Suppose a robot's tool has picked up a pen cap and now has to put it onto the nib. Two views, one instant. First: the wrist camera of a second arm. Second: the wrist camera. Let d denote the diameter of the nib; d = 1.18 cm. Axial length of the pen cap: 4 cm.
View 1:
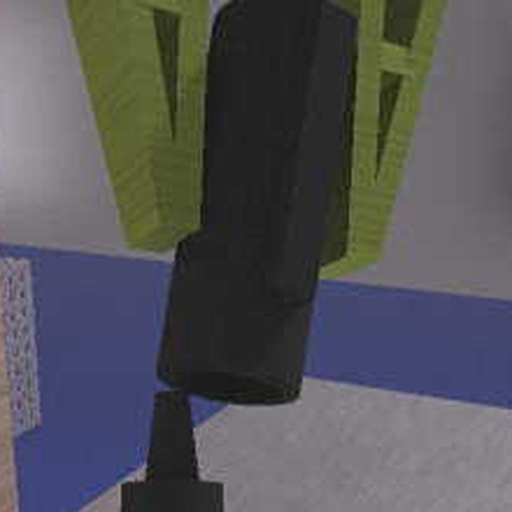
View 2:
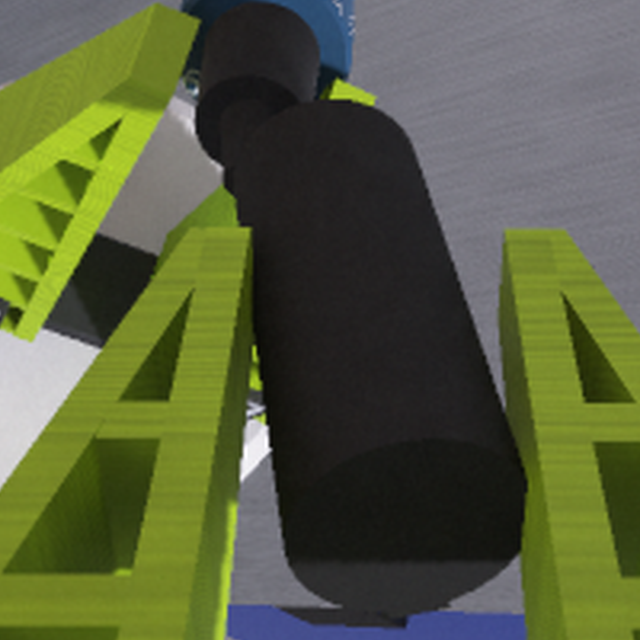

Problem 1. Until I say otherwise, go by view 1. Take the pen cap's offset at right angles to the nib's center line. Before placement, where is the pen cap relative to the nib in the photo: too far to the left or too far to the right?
It's too far to the right.
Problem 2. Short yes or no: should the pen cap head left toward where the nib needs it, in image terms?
Yes
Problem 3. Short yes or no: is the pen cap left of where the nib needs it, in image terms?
No
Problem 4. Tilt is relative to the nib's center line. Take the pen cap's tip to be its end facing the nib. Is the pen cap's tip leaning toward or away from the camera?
It's leaning toward the camera.
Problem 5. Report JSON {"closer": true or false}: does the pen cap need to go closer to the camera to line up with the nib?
{"closer": true}
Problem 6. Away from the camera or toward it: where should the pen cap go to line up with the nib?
Toward it
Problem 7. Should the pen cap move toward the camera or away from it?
toward
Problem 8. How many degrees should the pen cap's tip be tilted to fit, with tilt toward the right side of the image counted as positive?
9°
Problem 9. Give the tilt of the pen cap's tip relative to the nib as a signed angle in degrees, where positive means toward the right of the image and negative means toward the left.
-9°
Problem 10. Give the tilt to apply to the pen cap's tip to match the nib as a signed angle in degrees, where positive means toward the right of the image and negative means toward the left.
+9°
